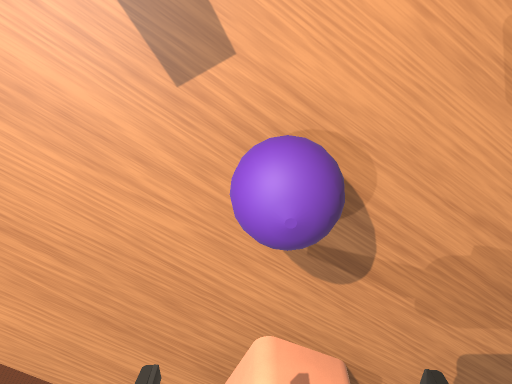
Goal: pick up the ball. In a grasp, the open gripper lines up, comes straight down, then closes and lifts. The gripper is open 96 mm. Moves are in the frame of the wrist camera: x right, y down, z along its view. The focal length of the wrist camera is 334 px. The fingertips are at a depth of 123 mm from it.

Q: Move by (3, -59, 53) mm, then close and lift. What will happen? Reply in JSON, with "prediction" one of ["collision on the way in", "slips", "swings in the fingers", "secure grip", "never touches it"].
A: {"prediction": "secure grip"}

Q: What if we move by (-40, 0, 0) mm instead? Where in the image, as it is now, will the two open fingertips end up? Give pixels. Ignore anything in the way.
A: (53, 370) and (312, 375)
